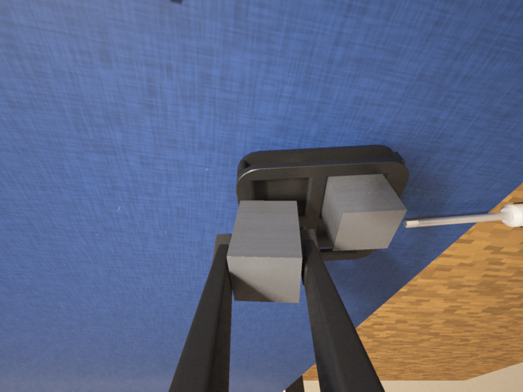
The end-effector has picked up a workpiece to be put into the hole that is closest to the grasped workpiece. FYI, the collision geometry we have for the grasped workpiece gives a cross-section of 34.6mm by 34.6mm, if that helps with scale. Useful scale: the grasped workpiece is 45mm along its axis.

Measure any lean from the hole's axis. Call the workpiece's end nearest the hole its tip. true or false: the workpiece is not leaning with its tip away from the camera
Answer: false
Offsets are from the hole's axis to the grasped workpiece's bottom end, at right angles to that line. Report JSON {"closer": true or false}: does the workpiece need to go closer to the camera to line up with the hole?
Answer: {"closer": true}
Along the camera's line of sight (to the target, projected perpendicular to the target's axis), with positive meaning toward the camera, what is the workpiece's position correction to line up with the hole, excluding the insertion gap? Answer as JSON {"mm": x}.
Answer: {"mm": 5}
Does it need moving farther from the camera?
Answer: No.
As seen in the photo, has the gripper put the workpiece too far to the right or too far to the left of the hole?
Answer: It has put it too far to the left.
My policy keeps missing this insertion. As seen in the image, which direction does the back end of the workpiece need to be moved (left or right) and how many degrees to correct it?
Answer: Right, 5 degrees
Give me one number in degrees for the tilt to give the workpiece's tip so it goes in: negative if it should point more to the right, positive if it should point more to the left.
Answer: +5°
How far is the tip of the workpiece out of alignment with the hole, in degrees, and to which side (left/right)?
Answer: 5 degrees, right
